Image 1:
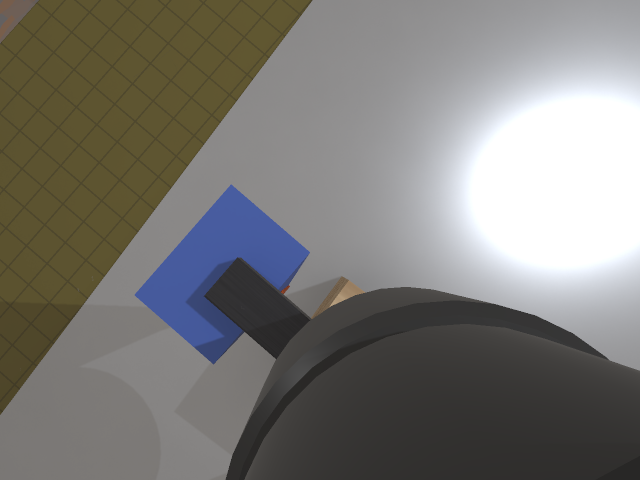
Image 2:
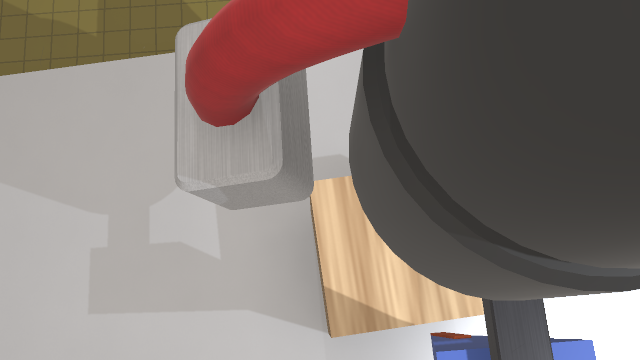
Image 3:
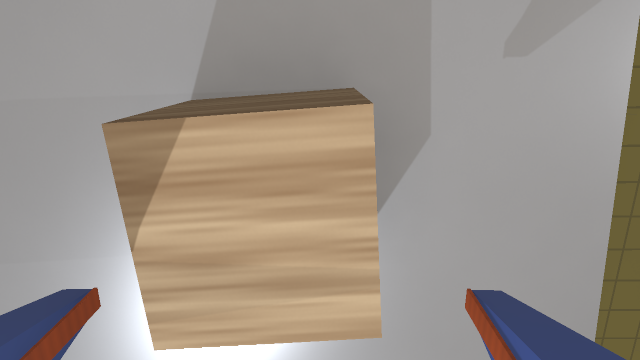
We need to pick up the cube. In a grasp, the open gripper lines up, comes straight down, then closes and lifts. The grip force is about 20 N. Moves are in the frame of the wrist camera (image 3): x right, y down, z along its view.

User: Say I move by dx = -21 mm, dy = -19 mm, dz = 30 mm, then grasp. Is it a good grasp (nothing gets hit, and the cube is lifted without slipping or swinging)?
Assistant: No.
